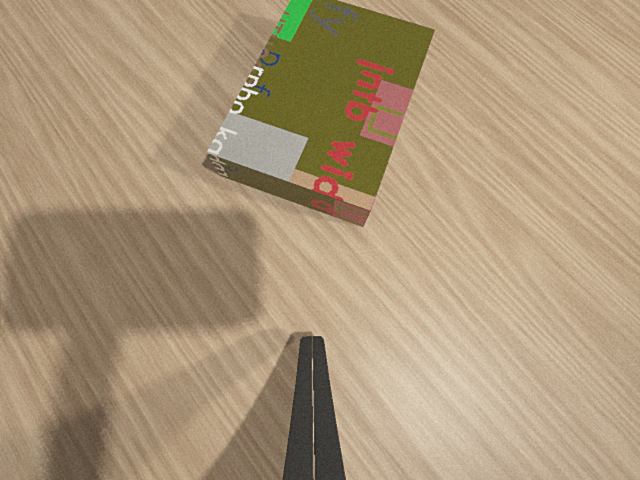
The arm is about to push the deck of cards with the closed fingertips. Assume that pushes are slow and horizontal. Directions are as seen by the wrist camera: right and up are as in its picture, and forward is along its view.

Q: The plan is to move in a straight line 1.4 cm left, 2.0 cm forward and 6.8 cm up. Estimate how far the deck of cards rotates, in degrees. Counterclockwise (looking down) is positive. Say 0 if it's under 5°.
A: -13

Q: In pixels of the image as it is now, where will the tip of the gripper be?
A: [277, 144]
